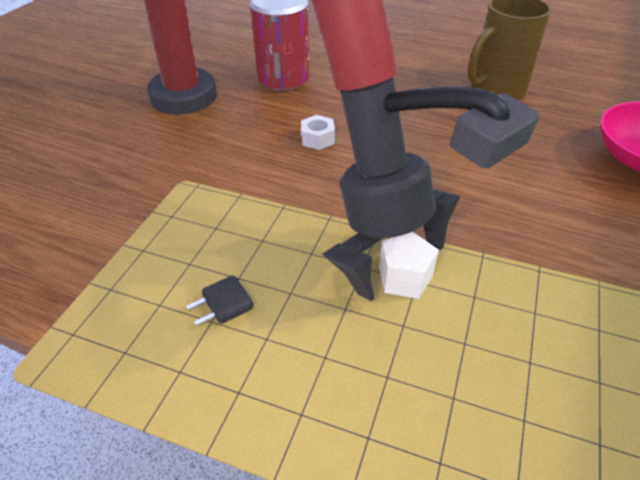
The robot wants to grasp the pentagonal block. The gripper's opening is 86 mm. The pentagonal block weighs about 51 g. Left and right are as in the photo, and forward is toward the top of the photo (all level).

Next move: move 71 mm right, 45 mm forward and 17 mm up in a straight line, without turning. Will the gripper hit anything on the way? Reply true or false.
true
